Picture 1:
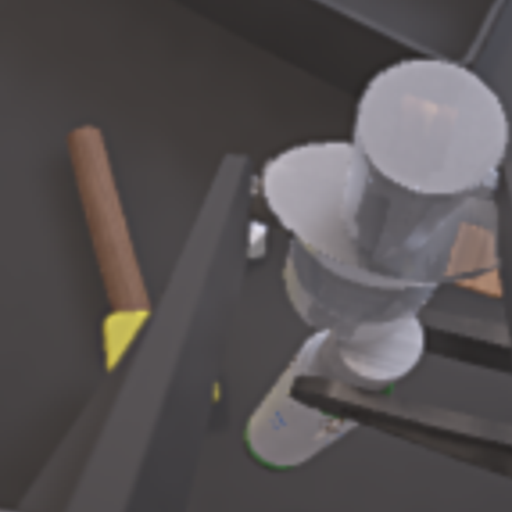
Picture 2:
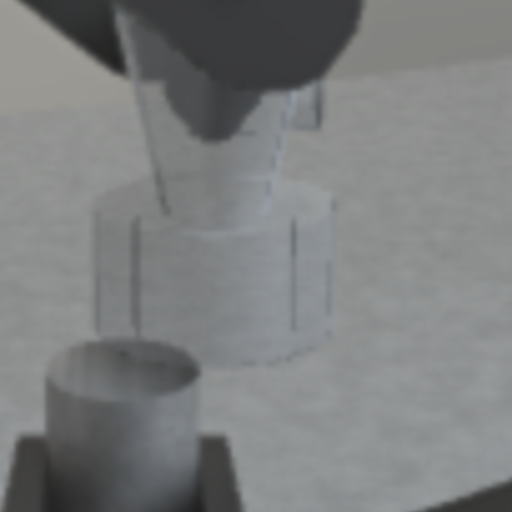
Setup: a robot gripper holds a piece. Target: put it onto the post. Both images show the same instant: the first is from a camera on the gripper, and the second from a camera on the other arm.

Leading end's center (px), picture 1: (355, 276)
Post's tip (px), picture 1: (379, 338)
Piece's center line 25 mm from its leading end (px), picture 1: (386, 218)
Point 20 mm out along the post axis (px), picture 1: (414, 302)
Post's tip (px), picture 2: (122, 368)
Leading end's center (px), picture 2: (214, 325)
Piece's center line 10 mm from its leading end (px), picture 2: (214, 210)
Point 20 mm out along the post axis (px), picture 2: (122, 126)
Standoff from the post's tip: 1.2 mm
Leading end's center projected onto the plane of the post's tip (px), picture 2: (213, 339)
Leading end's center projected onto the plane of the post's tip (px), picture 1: (354, 278)

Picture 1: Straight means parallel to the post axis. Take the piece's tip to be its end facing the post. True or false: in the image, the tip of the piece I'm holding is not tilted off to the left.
True

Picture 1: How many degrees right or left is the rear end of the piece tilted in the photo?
3° left.

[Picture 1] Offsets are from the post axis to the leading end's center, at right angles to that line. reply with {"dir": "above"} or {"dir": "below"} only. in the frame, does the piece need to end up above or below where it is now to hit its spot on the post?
{"dir": "below"}

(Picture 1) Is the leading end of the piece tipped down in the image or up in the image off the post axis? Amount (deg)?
0 deg

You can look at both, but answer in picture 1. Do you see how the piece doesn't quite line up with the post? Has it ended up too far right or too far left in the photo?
It's ended up too far left.

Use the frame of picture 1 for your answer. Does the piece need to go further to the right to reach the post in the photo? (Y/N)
Y
